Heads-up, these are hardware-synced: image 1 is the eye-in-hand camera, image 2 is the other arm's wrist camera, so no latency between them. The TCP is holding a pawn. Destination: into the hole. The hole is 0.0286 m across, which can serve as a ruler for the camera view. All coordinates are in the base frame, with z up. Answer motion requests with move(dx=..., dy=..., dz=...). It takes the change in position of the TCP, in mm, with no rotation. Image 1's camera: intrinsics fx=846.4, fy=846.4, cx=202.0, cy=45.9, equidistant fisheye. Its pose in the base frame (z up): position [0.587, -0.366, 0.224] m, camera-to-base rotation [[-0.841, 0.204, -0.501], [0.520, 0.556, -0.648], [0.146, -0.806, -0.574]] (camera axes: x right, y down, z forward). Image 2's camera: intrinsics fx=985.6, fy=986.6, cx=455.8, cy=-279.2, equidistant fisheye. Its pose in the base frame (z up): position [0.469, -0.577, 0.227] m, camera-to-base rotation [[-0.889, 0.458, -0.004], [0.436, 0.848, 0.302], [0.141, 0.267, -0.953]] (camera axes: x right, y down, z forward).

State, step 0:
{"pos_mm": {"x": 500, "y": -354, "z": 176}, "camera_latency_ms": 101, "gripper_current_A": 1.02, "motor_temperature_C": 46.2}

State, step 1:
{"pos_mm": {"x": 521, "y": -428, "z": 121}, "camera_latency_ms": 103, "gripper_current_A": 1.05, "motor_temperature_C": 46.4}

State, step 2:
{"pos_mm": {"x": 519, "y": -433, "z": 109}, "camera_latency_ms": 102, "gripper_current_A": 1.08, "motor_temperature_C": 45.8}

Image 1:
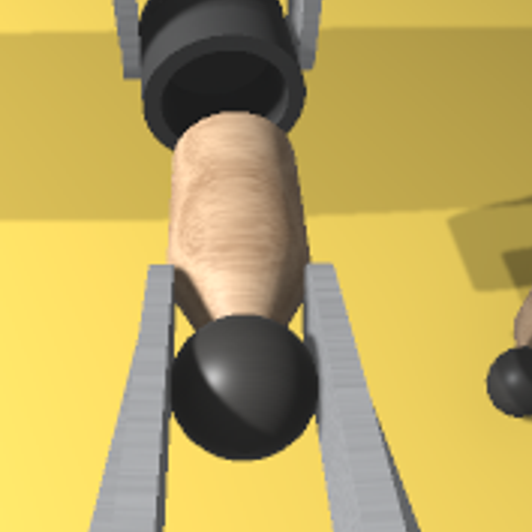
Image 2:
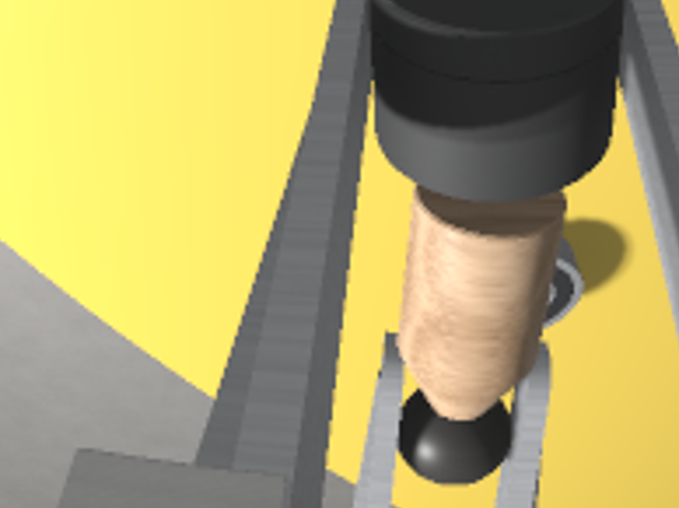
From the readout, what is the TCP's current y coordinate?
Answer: -433
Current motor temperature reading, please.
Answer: 45.8 C
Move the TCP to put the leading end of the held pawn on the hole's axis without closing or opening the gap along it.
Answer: move(dx=0, dy=0, dz=2)
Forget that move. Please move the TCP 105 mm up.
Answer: move(dx=0, dy=0, dz=105)
